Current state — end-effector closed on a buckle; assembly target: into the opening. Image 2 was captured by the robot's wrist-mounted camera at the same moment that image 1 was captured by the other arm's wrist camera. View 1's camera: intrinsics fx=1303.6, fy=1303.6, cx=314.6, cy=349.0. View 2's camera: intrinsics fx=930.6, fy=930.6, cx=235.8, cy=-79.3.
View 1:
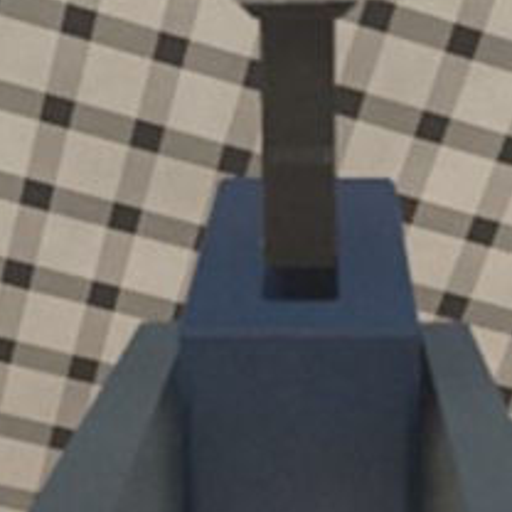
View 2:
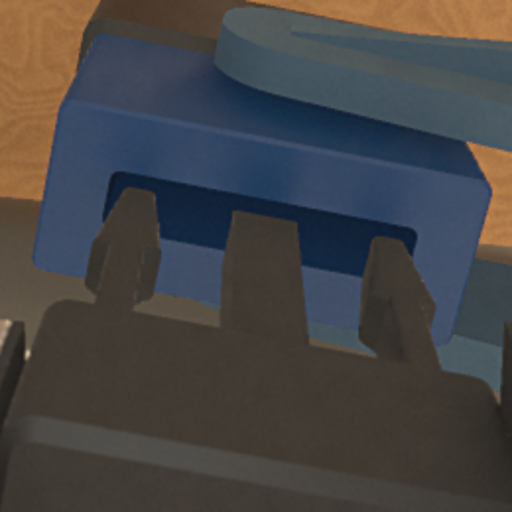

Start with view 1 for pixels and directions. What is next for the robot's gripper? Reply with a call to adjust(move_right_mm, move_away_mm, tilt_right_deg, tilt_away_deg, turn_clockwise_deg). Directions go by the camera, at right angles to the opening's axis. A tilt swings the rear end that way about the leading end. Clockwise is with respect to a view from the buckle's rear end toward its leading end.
adjust(0.1, -0.1, 0, 0, 0)
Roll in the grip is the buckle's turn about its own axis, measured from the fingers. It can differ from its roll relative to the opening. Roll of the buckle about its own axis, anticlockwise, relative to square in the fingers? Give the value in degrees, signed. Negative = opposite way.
-12
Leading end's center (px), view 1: (302, 216)
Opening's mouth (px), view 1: (303, 240)
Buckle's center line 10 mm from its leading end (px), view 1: (301, 109)
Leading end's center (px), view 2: (259, 240)
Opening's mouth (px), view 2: (259, 228)
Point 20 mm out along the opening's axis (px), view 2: (263, 356)
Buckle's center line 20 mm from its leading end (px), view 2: (262, 376)
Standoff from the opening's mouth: 2.3 mm
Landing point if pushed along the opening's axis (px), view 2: (258, 228)
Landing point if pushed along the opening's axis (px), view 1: (302, 240)
